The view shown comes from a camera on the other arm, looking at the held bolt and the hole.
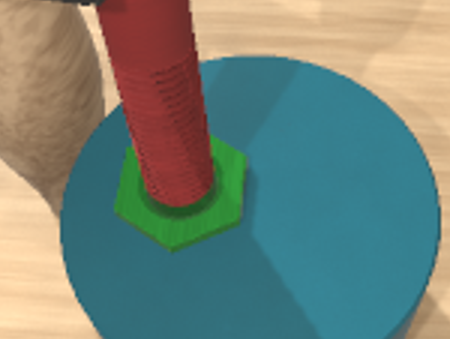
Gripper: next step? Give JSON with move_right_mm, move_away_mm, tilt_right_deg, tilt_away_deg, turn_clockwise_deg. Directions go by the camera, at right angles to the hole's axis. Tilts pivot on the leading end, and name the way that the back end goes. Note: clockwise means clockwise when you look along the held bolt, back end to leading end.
{"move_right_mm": 0.0, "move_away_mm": 0.0, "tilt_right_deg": 0, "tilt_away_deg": 0, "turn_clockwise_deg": 0}
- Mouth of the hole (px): (180, 181)
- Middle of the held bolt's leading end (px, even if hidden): (179, 177)
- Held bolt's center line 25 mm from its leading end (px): (168, 127)
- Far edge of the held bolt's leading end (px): (173, 150)
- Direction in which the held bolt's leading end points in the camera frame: [-0.01, 0.48, 0.88]
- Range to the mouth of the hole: 22.6 cm
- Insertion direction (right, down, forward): [-0.01, 0.48, 0.88]
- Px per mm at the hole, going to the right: 3.5
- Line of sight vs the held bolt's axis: 31°
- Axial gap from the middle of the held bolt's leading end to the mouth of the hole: 2.6 mm
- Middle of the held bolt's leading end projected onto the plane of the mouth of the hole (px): (180, 181)
